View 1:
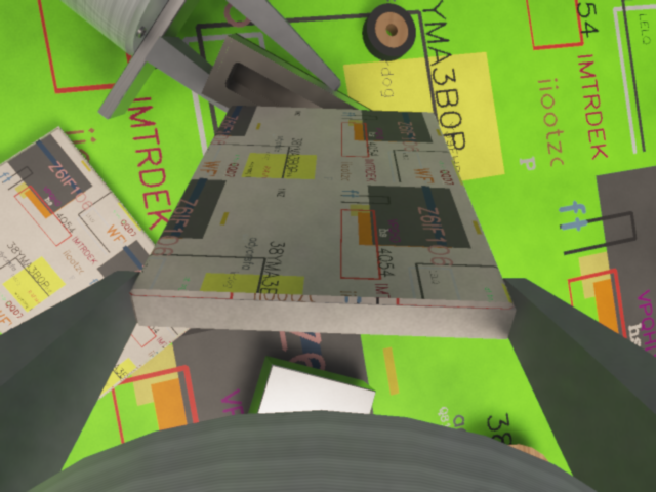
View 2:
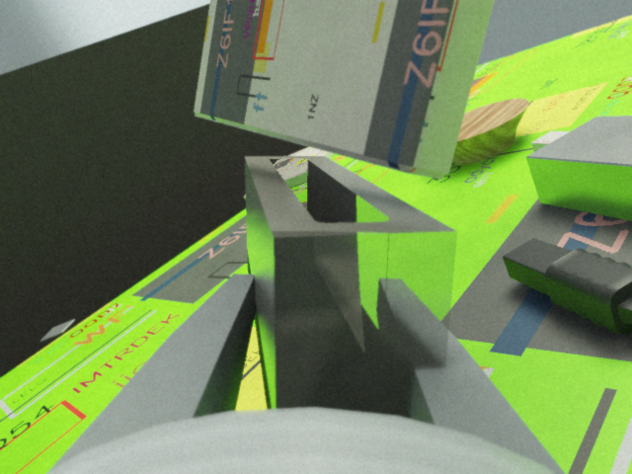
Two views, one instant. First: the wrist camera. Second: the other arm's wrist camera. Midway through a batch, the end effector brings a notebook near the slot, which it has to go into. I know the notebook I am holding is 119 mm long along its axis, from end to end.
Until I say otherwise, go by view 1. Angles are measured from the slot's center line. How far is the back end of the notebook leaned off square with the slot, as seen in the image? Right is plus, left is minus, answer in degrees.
-5°
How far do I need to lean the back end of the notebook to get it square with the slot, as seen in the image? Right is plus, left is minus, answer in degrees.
5°
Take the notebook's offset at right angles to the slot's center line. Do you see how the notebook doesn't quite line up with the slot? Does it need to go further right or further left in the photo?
It needs to go further left.
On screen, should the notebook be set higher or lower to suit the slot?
lower
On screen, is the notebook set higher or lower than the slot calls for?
higher
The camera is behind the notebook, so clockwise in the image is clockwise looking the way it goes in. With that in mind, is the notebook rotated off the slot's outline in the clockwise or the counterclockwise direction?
It's rotated off in the counterclockwise direction.
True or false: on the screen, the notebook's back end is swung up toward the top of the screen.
False
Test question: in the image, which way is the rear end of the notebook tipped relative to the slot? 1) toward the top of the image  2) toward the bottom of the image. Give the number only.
2
